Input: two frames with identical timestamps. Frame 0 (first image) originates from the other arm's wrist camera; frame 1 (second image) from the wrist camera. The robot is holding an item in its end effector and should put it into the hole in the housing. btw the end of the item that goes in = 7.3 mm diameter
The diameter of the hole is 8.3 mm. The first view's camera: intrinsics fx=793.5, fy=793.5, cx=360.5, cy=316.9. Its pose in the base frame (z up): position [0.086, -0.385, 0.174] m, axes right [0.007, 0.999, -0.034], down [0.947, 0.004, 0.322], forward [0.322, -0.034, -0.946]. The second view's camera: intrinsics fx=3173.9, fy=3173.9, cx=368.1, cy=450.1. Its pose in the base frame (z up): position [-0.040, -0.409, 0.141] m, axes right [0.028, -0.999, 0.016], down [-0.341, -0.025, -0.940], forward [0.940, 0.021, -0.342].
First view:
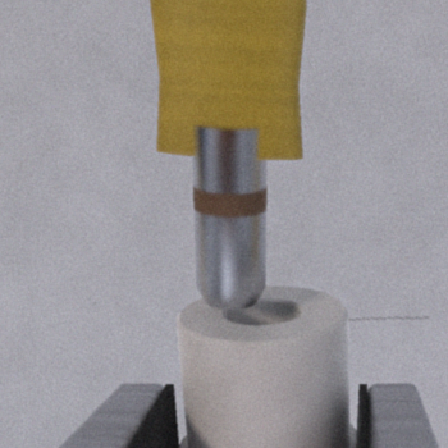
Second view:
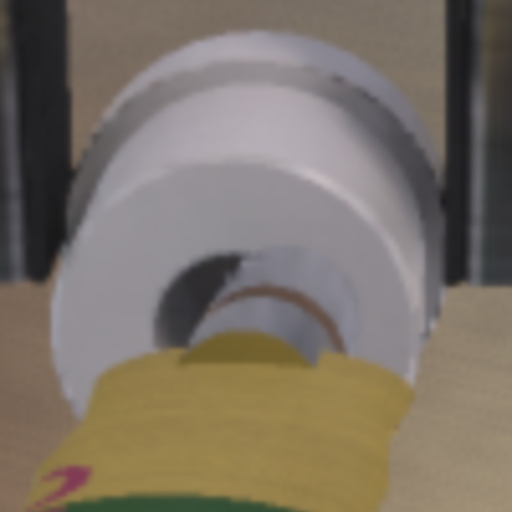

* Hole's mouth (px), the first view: x=262, y=311
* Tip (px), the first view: x=231, y=300
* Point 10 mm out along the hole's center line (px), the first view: x=258, y=222
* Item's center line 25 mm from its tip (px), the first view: x=228, y=55
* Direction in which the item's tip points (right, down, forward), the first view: [-0.05, 0.92, 0.38]
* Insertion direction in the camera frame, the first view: [0.01, 0.94, 0.34]
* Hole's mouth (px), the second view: x=234, y=335
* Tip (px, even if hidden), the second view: x=292, y=309
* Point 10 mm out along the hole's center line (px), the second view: x=220, y=395
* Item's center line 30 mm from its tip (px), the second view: x=210, y=484
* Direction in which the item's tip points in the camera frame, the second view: [0.09, -0.28, 0.96]
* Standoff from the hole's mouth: 2.0 mm
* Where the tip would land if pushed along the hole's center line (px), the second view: x=294, y=299
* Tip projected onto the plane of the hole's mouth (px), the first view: x=232, y=317
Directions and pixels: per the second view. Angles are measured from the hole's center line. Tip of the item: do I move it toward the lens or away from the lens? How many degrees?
Toward the lens, 2°
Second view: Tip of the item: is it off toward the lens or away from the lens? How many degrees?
Away from the lens, 2°
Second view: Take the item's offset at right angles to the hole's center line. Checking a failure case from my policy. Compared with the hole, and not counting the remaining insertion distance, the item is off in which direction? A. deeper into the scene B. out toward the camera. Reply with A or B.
B
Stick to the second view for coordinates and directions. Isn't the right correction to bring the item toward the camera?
No
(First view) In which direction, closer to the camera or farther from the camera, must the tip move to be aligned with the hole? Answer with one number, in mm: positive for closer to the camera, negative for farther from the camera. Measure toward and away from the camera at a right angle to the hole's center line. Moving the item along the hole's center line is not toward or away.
-1.4
